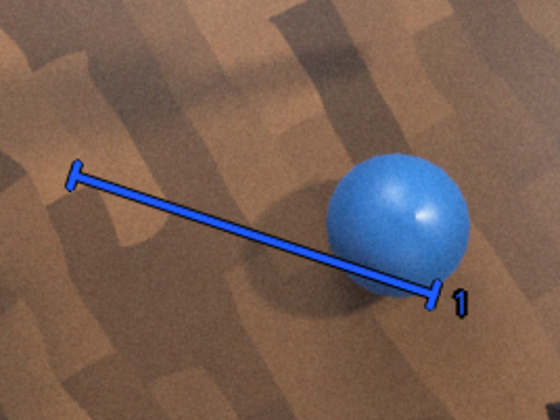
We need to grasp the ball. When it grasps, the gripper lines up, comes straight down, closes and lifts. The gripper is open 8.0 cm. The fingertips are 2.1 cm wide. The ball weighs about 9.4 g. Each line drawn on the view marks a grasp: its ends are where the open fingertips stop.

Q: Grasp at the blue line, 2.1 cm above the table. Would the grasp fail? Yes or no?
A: Yes
